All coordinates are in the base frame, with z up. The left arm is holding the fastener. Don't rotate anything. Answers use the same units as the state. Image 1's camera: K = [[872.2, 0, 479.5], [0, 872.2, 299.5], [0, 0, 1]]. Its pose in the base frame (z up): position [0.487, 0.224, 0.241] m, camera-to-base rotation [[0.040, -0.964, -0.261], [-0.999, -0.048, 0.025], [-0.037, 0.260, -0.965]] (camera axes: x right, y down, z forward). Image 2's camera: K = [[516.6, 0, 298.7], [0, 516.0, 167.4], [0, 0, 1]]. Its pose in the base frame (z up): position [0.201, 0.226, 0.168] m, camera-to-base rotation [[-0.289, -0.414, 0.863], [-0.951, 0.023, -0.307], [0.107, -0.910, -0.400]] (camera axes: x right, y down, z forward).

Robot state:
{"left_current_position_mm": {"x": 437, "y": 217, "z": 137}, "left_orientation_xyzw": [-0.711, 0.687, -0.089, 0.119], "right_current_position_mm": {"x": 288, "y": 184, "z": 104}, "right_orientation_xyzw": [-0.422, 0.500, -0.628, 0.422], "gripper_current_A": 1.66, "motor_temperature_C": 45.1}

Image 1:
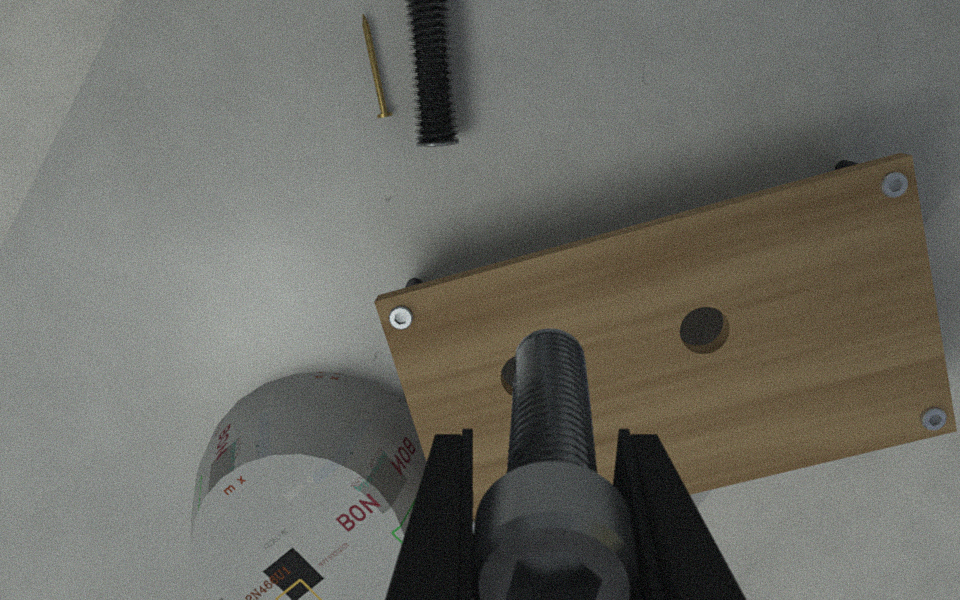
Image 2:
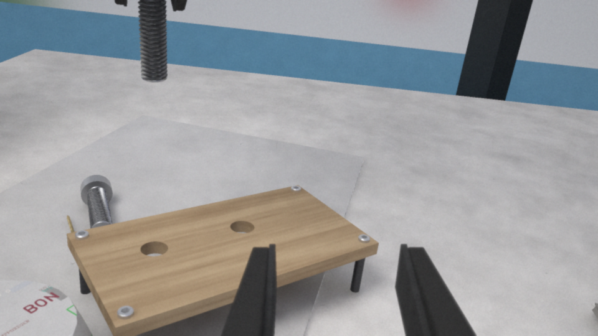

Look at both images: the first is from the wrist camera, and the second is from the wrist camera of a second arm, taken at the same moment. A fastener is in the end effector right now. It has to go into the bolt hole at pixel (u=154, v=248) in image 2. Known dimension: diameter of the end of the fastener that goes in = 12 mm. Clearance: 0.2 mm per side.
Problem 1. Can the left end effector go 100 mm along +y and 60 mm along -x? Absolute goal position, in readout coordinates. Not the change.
{"x": 377, "y": 317, "z": 137}

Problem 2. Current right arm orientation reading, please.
[-0.422, 0.500, -0.628, 0.422]

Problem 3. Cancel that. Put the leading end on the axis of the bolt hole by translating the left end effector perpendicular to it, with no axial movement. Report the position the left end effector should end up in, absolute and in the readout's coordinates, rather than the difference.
{"x": 407, "y": 219, "z": 137}
